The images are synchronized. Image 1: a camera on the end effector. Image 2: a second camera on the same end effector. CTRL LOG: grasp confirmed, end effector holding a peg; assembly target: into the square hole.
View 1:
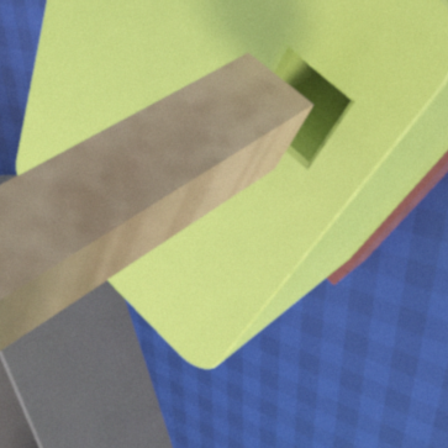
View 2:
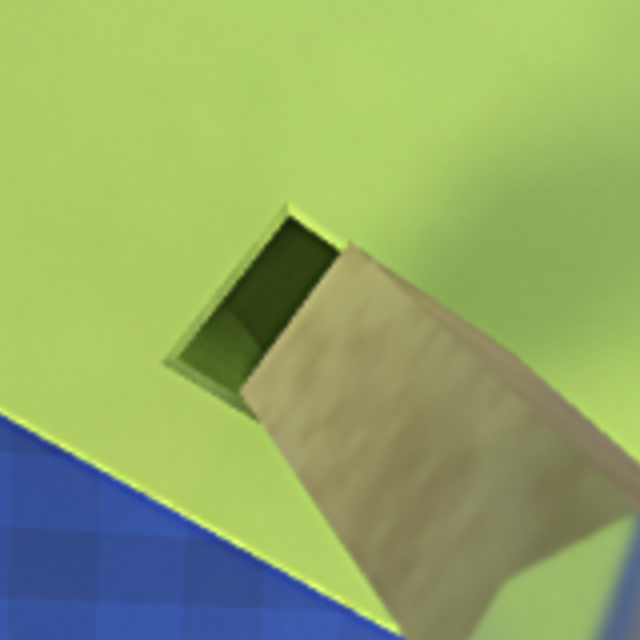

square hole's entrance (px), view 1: (296, 108)
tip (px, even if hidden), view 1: (264, 110)
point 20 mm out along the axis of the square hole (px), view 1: (191, 172)
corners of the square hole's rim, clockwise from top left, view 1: (285, 48), (349, 101), (306, 164), (249, 114)
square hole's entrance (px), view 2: (320, 345)
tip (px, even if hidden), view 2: (378, 368)
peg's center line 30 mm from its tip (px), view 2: (525, 530)
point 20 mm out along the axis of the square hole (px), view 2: (399, 437)
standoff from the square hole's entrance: 6 mm
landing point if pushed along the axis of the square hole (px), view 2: (356, 343)
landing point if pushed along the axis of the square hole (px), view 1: (294, 93)
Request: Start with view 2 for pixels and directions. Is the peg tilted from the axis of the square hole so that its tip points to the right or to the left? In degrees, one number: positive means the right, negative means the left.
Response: 0
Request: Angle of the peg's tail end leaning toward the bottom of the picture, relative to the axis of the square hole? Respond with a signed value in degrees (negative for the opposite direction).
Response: 0
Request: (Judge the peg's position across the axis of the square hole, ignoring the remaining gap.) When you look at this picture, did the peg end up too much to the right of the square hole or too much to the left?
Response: right
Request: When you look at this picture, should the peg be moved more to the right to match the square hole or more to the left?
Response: left
